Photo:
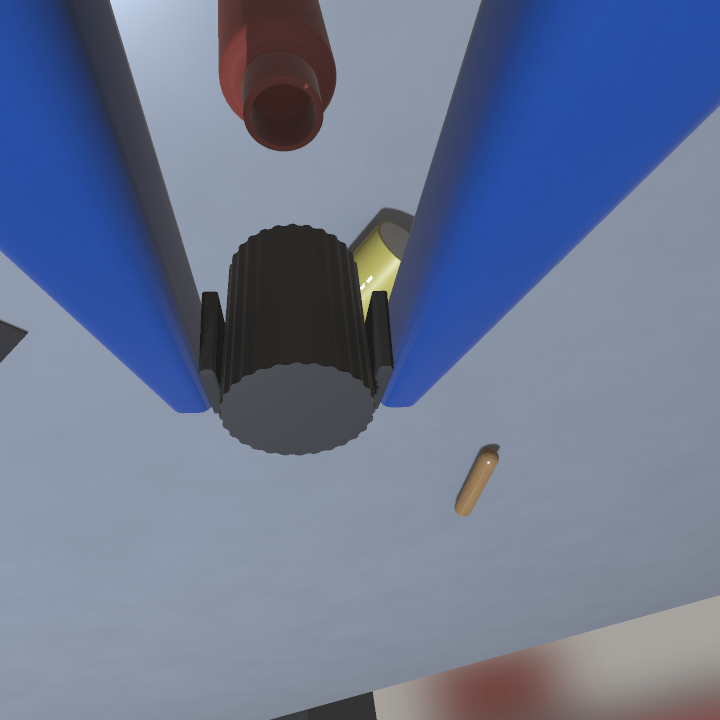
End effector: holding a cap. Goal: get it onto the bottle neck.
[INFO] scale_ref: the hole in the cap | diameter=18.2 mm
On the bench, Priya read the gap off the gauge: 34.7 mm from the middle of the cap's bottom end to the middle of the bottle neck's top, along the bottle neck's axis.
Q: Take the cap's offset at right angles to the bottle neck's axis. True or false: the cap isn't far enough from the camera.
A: False

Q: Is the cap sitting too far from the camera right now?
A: Yes

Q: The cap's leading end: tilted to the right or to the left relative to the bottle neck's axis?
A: right

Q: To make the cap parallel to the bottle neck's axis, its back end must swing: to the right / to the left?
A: right

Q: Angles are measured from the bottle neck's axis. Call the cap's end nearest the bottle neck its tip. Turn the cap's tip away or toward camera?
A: toward

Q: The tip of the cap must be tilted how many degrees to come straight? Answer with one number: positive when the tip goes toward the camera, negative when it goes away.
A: +2°

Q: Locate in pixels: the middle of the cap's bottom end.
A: (294, 276)

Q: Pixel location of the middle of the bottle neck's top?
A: (283, 116)

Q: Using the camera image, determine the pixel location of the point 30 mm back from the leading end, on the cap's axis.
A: (298, 406)

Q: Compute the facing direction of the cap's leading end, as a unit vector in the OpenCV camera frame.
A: [-0.09, -0.75, 0.65]

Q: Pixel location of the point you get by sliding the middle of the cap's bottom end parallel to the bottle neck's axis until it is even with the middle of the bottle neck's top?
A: (281, 168)
